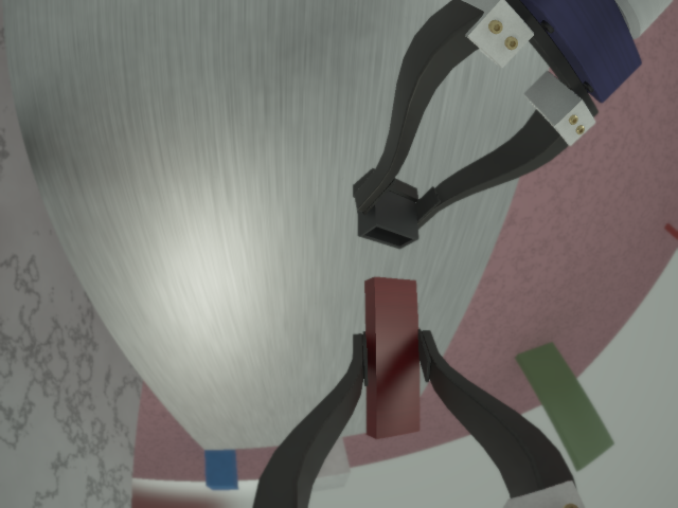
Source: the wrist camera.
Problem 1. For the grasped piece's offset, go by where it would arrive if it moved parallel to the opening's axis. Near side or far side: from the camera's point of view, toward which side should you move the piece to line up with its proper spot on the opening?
Far side

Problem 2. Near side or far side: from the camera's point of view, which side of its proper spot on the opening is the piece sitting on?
Near side

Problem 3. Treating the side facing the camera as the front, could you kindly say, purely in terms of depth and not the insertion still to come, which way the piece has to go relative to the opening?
Toward the back

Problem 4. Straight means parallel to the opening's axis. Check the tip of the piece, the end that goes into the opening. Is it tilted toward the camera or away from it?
Toward the camera

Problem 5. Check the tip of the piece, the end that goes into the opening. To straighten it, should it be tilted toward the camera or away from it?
Away from it

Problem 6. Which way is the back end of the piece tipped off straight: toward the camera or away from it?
The back end is tipped away from the camera.
